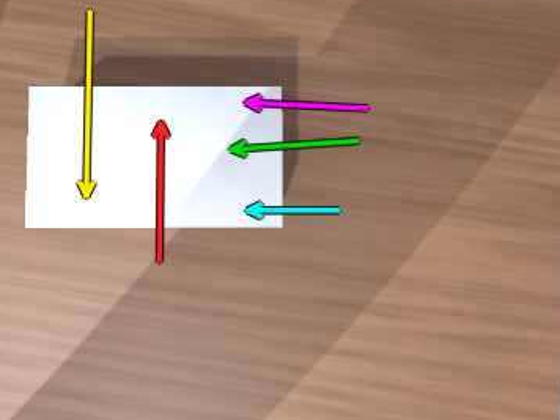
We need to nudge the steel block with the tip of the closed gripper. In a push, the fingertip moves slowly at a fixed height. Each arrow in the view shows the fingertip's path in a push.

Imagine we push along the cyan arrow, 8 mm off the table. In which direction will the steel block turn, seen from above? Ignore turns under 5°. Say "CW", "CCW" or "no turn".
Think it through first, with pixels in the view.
The push goes from (338, 210) to (248, 210).
In the view, it goes mostly left.
The center of mass is at (162, 156).
The push's line passes below the center of mass.
Pushing left, below the center of mass, turns it clockwise.
Answer: CW
